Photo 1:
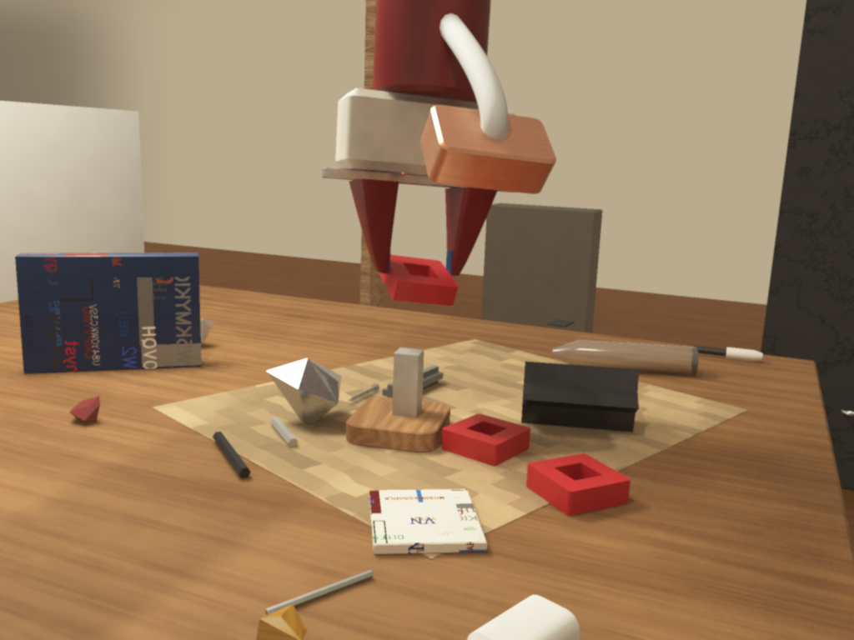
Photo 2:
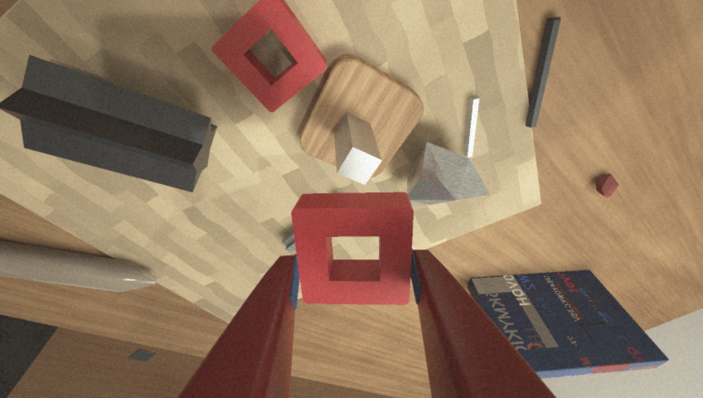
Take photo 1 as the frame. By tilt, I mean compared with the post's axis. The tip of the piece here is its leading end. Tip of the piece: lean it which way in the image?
Right
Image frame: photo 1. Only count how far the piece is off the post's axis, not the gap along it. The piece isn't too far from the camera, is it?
Yes, it is.
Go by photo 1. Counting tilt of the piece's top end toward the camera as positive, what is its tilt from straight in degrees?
13°
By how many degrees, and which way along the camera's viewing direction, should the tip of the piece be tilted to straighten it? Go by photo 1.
13° toward the camera
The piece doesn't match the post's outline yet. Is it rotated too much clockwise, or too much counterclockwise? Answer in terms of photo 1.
It's rotated too much counterclockwise.
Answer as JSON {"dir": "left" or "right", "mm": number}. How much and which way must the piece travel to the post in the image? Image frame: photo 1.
{"dir": "left", "mm": 3}
